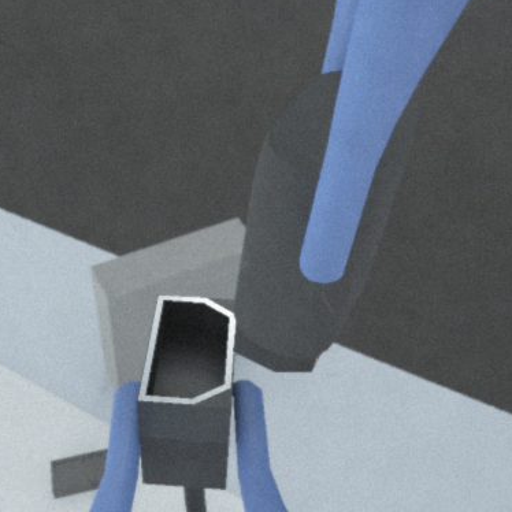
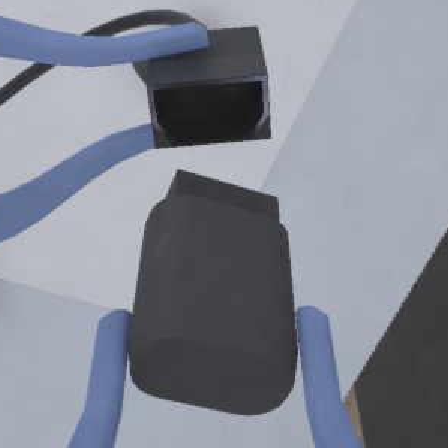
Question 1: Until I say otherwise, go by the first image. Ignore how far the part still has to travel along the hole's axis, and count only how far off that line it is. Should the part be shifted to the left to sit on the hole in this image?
Yes
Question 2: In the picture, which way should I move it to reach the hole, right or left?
left
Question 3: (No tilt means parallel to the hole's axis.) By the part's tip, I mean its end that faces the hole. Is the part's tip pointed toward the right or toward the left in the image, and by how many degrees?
Toward the left, 4°
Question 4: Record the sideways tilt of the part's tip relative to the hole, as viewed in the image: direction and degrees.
Left, 4°
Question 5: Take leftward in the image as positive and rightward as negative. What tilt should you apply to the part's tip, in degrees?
-4°
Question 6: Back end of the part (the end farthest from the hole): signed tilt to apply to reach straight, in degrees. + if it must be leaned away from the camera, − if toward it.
3°
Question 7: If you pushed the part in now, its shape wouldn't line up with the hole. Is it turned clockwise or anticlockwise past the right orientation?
It's turned clockwise past it.
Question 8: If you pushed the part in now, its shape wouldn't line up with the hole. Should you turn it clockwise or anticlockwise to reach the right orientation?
Turn it anticlockwise.
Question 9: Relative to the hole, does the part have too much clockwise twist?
Yes.
